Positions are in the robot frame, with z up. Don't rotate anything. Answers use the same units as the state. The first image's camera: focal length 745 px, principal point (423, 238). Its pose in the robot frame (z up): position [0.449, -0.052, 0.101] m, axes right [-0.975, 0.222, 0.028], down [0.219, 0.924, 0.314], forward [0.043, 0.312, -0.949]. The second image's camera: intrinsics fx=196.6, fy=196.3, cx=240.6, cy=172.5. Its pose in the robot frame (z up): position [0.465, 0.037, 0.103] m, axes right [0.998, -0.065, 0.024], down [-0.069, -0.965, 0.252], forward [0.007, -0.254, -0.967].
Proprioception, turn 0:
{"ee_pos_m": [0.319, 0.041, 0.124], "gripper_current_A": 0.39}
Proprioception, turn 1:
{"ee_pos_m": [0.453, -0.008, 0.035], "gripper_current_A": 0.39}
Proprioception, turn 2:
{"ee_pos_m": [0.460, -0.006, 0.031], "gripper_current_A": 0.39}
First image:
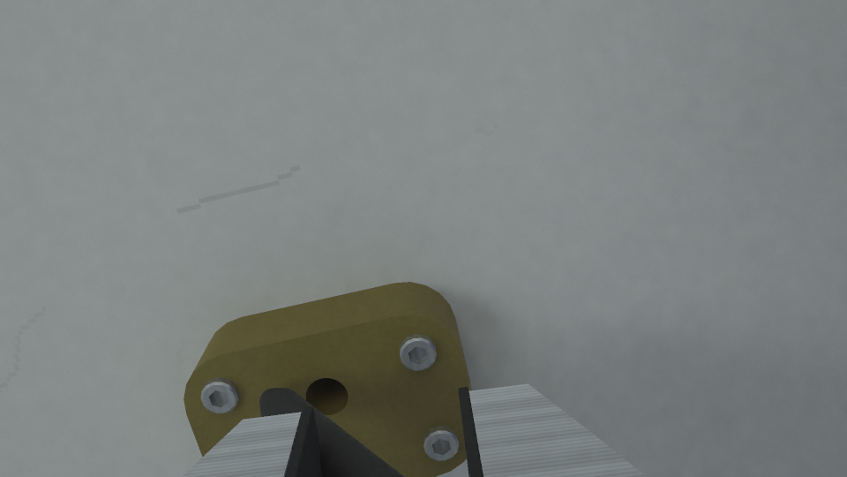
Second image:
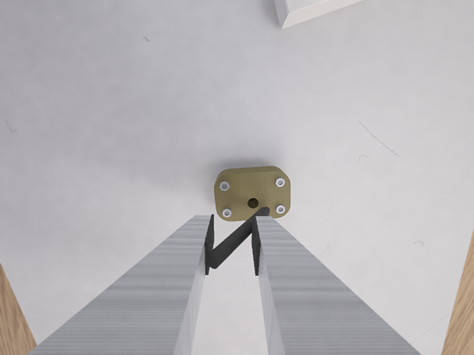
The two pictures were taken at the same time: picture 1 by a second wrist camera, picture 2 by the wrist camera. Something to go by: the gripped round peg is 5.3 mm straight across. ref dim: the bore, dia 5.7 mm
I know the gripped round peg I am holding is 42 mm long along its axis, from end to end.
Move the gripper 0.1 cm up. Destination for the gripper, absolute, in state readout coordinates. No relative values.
[0.460, -0.006, 0.032]
